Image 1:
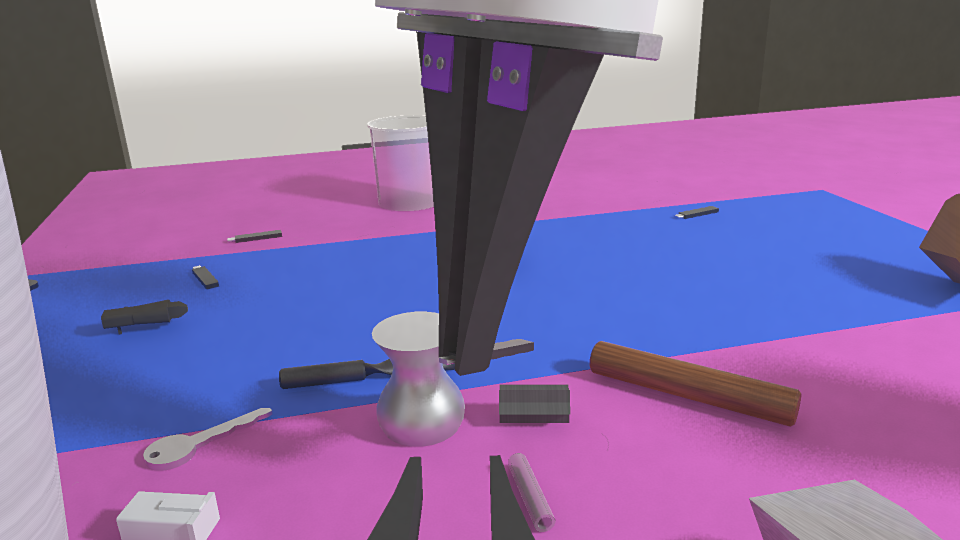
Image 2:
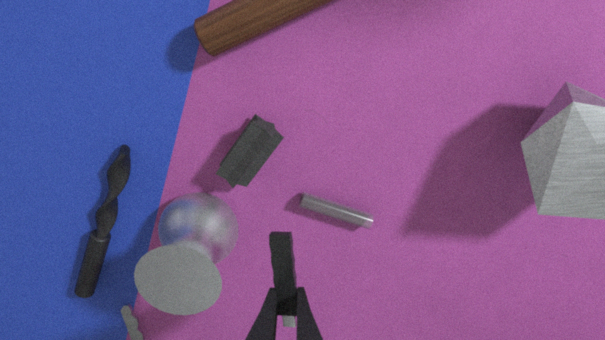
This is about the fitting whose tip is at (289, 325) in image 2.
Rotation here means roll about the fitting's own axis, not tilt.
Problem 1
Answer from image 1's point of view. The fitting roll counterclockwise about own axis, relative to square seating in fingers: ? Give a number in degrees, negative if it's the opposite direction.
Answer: +13

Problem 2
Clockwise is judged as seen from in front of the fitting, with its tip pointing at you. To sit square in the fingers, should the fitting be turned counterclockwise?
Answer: No
